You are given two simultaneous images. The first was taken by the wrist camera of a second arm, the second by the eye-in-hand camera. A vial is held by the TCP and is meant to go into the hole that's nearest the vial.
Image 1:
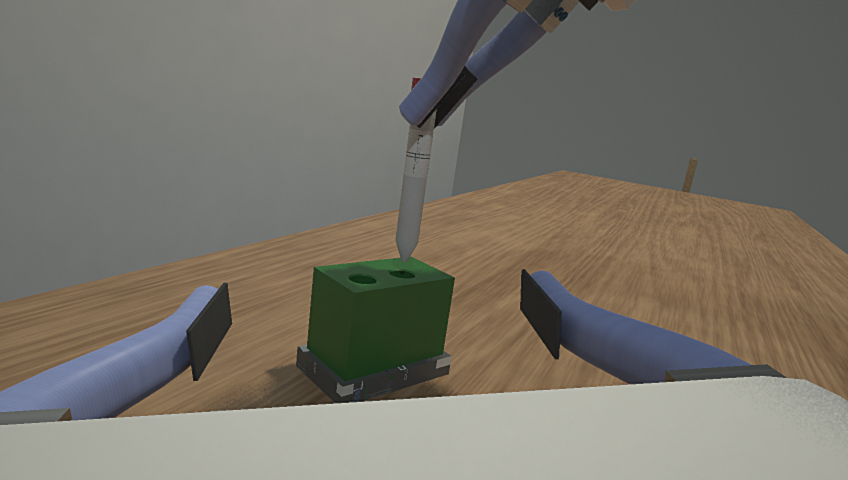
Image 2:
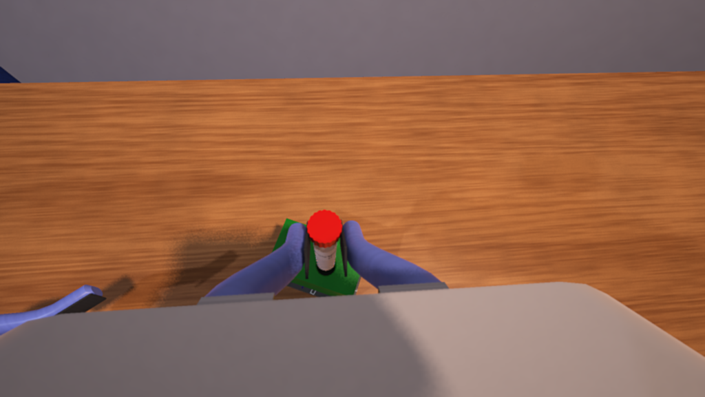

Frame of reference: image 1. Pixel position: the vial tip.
(404,261)

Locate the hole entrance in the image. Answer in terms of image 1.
(402,273)

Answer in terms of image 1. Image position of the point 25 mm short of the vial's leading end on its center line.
(411,209)

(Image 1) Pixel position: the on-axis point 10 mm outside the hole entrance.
(405,253)

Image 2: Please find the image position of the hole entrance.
(326,265)

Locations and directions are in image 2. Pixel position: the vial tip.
(326,264)

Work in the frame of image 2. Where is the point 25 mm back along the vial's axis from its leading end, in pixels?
(325,255)

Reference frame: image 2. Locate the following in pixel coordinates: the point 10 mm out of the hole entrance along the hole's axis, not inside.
(326,262)

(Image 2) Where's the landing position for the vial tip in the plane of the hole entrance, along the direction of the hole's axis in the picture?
(326,265)

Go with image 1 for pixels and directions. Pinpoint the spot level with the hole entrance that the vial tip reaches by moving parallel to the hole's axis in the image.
(402,273)

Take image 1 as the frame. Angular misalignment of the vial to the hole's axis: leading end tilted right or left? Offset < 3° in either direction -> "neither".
neither
